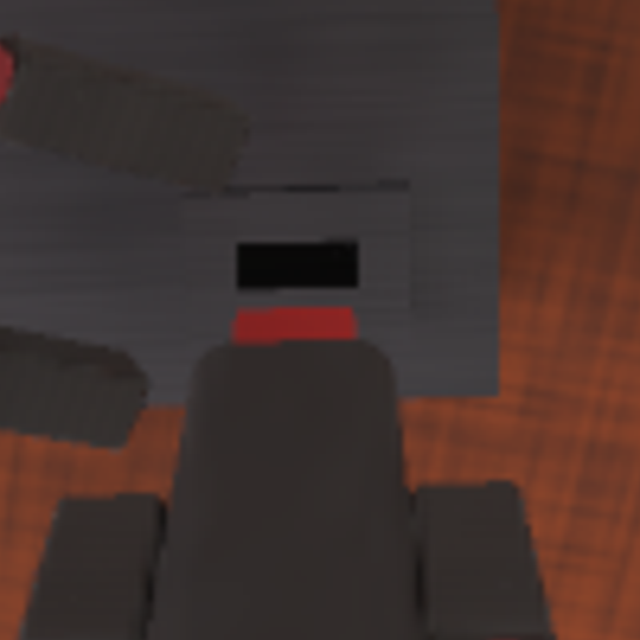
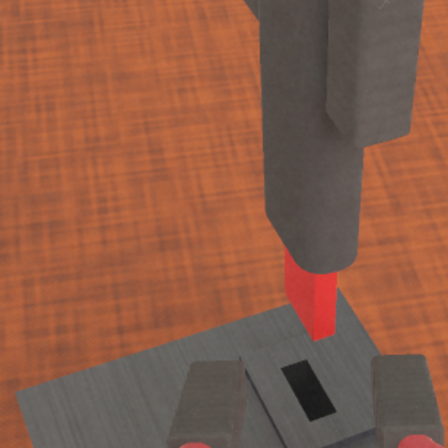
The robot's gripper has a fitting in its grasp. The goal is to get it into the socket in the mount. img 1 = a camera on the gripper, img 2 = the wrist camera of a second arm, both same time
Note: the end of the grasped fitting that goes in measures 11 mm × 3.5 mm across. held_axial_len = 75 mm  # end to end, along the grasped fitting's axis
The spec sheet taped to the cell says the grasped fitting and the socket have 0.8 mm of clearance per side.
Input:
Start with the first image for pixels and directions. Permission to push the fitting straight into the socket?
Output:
Yes. It's lined up and straight, so guide it straight in.
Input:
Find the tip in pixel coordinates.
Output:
(295, 324)
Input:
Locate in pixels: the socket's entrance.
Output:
(297, 265)
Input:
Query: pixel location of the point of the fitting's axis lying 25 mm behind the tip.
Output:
(292, 419)
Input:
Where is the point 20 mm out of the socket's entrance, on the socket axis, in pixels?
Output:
(295, 326)
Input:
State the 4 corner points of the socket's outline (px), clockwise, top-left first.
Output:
(236, 244), (357, 240), (358, 286), (238, 291)
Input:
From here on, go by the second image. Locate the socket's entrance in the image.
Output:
(308, 389)
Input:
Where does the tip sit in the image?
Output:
(309, 314)
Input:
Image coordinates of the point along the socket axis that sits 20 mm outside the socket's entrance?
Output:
(309, 312)
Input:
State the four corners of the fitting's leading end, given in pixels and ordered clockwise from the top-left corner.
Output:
(286, 295), (305, 289), (333, 334), (313, 341)
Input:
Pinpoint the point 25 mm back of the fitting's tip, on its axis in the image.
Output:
(311, 193)
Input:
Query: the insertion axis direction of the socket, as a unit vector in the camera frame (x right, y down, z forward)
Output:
[-0.04, 0.64, 0.77]
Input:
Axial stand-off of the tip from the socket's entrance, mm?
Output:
19.4 mm
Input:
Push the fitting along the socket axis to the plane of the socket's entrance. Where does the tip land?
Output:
(308, 389)
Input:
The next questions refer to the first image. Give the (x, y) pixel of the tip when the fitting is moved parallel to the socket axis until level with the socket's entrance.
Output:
(297, 265)
